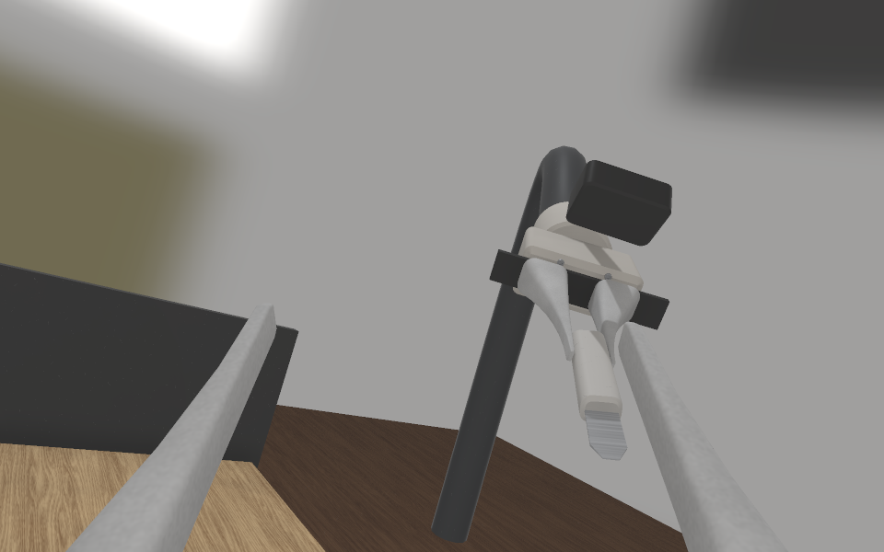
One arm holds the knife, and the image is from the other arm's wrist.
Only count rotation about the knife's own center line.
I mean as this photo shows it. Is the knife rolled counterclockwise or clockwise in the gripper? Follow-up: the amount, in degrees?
13 degrees counterclockwise
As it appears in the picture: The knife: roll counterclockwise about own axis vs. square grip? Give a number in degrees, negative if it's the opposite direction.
13
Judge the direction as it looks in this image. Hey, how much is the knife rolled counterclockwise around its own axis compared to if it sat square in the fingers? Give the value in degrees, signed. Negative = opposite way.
13
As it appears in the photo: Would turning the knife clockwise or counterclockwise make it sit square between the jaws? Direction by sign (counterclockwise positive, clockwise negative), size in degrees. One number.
-13
